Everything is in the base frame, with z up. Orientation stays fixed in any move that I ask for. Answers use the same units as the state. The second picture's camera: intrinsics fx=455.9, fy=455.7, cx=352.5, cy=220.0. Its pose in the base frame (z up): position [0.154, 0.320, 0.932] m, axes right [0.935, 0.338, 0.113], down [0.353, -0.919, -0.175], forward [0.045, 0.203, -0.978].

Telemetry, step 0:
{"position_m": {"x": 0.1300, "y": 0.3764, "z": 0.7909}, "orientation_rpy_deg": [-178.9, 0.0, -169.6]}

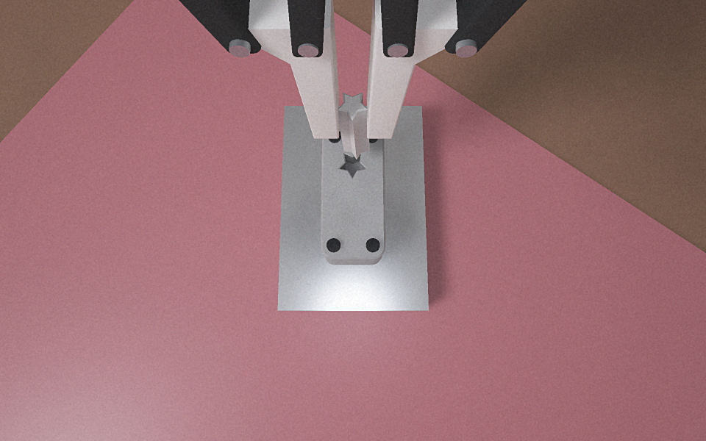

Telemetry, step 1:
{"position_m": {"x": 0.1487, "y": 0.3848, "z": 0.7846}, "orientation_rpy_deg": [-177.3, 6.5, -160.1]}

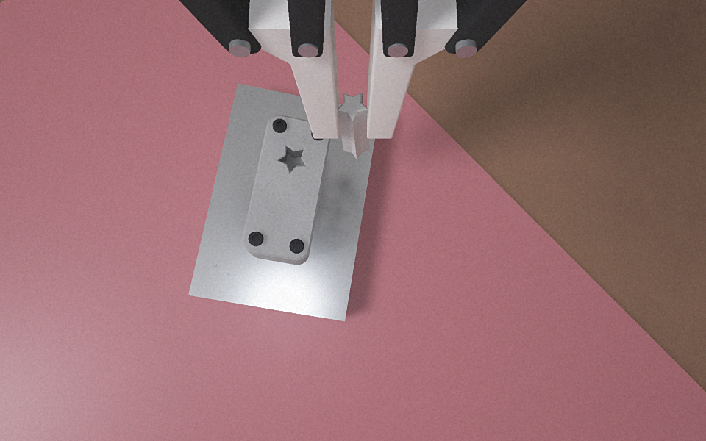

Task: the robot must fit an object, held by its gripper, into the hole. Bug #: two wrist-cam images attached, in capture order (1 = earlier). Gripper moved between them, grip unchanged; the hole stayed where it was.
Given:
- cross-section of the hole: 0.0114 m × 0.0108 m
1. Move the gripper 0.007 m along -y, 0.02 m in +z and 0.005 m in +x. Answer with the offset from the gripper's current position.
{"x": 0.0050, "y": -0.0070, "z": 0.0200}
